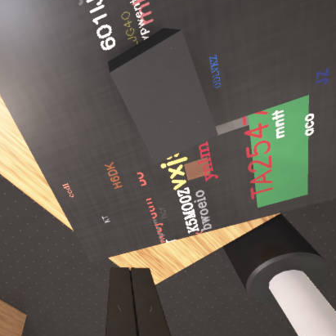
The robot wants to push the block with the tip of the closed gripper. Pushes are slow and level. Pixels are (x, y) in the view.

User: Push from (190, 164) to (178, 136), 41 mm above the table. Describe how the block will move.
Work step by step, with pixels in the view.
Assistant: In the view, it goes mostly up.
The center of mass is at (159, 96). Projected to the push's height, it's at (163, 100).
The push's line passes through the center of mass.
Pushing up, through the center of mass, slides it with almost no turn.
Answer: It slides along with almost no turn.
